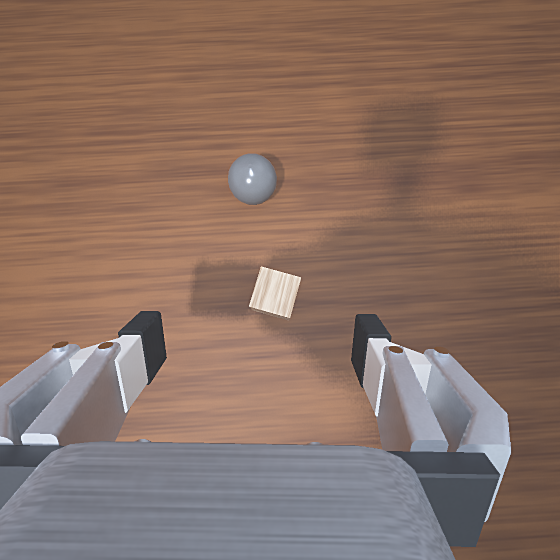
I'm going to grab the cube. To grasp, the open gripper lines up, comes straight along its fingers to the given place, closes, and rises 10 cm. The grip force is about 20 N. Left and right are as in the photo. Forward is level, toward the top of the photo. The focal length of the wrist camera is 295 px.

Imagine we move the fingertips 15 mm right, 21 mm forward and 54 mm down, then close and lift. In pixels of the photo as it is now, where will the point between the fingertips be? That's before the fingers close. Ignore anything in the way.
(289, 304)

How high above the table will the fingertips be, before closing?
9 mm

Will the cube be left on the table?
No
